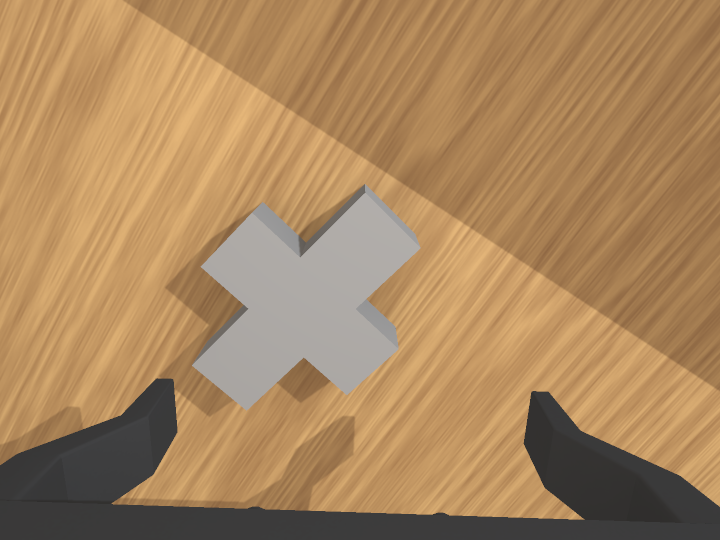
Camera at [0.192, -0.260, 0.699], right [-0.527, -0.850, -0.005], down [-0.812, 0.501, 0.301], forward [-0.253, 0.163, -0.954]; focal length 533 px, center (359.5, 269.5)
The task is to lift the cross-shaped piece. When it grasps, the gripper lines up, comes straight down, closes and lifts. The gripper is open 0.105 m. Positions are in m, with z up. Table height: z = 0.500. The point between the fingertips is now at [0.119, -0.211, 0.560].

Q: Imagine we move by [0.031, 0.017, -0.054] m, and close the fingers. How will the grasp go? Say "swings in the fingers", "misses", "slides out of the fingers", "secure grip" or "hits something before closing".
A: secure grip

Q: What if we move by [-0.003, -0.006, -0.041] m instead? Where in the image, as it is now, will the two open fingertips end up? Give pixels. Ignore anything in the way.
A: [231, 345] and [513, 355]
